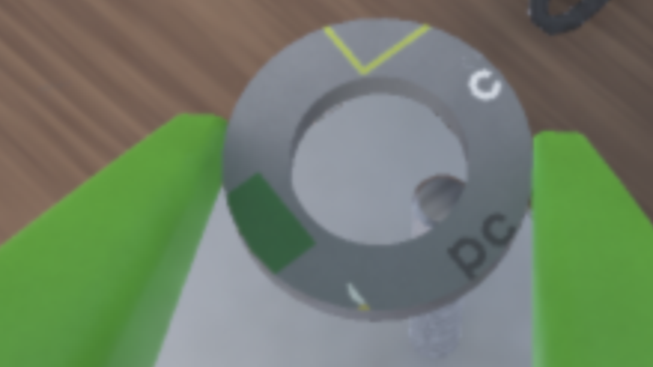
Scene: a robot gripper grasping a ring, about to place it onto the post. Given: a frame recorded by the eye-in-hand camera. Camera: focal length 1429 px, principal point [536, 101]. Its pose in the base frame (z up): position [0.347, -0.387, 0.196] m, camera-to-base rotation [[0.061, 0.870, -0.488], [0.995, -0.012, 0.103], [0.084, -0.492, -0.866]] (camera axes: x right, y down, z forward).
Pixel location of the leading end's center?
[380, 174]
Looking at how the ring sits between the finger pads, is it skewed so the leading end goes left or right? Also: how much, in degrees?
Left, 2.2°
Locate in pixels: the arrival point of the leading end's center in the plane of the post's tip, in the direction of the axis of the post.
[380, 199]
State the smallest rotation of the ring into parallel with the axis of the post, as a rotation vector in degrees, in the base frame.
[0, -7, 0]
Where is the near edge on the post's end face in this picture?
[442, 222]
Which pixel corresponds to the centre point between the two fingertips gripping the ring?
[381, 150]
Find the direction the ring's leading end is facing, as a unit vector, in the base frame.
[-0.12, 0.00, -0.99]
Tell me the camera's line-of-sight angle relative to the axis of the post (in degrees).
25.6°
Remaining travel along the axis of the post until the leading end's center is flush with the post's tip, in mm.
6.2 mm
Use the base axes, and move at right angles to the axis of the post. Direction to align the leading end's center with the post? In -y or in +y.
+y
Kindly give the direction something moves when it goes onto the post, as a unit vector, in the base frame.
[0.00, 0.00, -1.00]
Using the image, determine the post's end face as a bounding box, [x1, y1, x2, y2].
[418, 177, 467, 222]
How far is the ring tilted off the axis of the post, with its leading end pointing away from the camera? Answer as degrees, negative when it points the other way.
7.1
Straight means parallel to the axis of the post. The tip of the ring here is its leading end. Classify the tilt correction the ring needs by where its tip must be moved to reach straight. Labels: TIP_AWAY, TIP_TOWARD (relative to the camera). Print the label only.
TIP_TOWARD
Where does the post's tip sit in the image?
[443, 199]
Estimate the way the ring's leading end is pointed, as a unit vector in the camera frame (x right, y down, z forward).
[-0.09, 0.38, 0.92]
